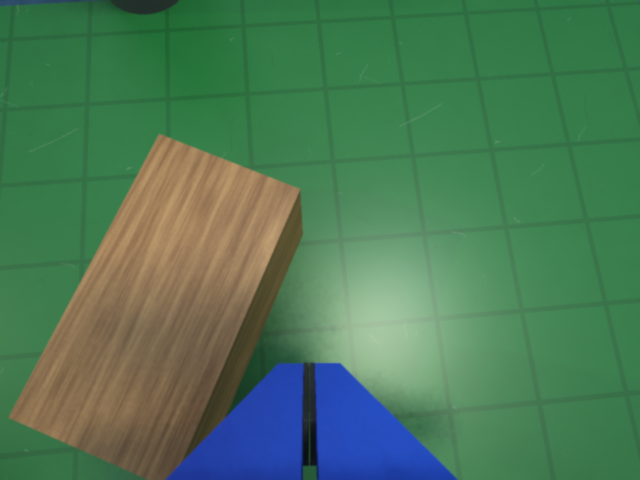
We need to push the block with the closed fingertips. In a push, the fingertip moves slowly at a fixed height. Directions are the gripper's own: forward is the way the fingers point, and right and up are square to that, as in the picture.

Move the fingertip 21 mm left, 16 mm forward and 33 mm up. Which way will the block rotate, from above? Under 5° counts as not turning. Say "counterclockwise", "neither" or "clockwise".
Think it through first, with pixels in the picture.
The push goes from (309, 381) to (238, 254).
In the picture, it goes mostly up.
The center of mass is at (192, 303). Projected to the push's height, it's at (170, 297).
The push's line passes right of the center of mass.
Pushing up, right of the center of mass, turns it counterclockwise.
Answer: counterclockwise

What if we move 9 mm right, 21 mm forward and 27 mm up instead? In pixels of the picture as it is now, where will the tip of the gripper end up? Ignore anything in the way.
(335, 269)

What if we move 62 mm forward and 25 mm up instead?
(308, 244)

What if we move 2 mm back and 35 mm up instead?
(308, 264)

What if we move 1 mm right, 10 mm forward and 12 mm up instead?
(310, 326)

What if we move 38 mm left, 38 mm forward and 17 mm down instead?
(207, 366)

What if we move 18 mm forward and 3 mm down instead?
(309, 358)

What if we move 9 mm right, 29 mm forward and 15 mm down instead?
(334, 375)

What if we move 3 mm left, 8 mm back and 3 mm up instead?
(296, 391)
